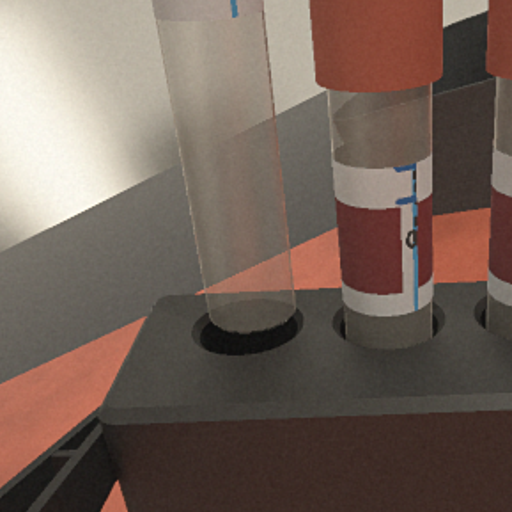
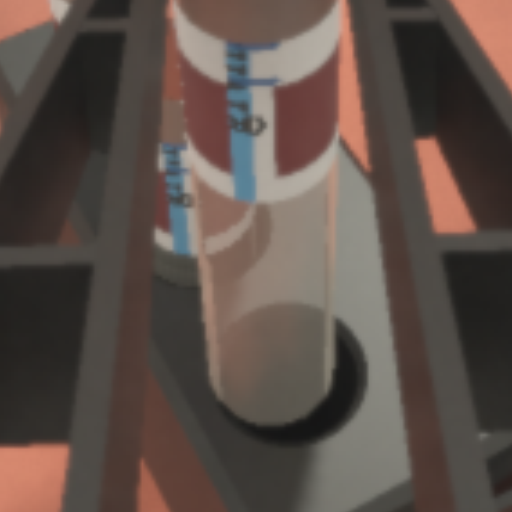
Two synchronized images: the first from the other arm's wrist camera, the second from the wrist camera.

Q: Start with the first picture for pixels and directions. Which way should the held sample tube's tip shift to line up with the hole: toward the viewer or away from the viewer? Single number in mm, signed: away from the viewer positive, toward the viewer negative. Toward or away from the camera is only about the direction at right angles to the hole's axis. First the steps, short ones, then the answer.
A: The first picture: tip at (253, 314), hole at (248, 325)
The second picture: tip at (271, 370), hole at (289, 372)
Let g be the gap along the axis, d the offset away from the first picture's camera, and s the offset to the right in the first picture
s ≈ 1.3 mm
In the first picture it looks 1.9 mm out along the axis: 0.88 g + 0.48 d = 1.9
In the second picture it looks 0.2 mm out along the axis: 0.46 g - 0.58 d + 0.67 s = 0.2
Solving: g = 1.1 mm, d = 2.0 mm
So: -2.0

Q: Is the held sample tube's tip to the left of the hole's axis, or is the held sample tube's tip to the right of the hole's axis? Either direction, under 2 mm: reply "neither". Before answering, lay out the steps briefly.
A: Tip at (253, 314), hole at (248, 325)
Gap along the axis ≈ 1.1 mm
Pushed straight in, it lands at (254, 319)
Its miss has a component of 6.9 px to the right
Scale that way ≈ 5.45 px/mm
Offset = 6.9 / 5.45 = 1.3 mm
So: neither

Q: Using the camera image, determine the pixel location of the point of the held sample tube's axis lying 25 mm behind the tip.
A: (234, 182)

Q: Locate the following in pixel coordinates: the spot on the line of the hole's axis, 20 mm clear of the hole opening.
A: (231, 222)

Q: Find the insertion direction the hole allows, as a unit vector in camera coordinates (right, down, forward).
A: [0.06, 0.83, 0.55]

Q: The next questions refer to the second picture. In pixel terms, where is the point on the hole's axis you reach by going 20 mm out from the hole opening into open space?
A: (288, 293)

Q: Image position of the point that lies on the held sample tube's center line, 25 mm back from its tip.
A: (267, 268)

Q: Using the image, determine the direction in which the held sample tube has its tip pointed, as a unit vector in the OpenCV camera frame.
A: [0.04, 0.70, 0.71]

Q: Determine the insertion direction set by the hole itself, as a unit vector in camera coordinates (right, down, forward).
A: [0.03, 0.70, 0.72]

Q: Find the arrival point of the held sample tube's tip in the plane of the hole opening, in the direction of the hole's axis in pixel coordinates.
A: (271, 374)
